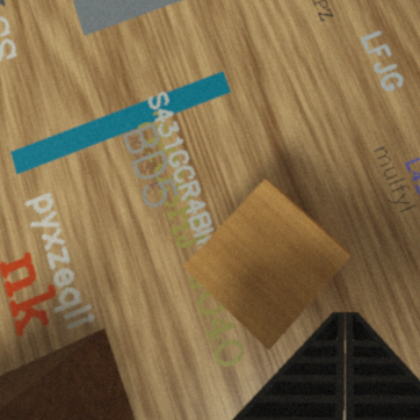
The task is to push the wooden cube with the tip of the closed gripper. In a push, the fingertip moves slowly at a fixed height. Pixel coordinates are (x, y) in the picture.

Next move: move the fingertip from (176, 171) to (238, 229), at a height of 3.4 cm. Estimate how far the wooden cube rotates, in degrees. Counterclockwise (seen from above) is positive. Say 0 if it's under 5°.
0
